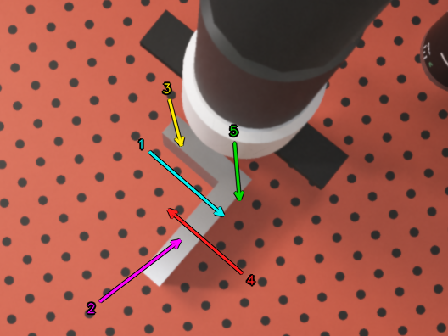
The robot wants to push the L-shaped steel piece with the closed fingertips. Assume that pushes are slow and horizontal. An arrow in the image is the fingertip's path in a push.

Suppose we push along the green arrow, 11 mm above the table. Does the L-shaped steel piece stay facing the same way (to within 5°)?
No.
